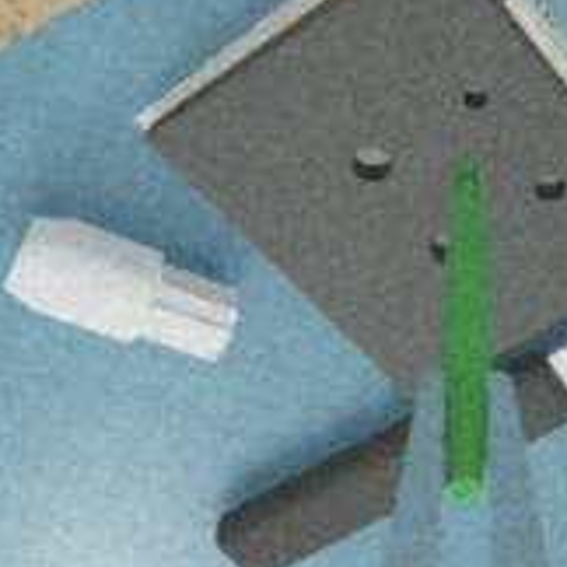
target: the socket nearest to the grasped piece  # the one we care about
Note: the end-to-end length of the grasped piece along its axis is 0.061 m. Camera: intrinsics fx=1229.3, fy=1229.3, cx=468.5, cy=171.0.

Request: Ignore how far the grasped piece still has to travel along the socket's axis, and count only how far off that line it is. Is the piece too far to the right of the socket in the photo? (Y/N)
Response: N
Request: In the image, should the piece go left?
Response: No
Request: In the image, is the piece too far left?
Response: Yes
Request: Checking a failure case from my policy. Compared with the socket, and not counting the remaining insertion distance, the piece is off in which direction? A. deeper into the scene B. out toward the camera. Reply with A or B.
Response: B
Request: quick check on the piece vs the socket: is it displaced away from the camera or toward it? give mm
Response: toward the camera, 2.7 mm
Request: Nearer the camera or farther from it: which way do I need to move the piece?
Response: Farther from it.
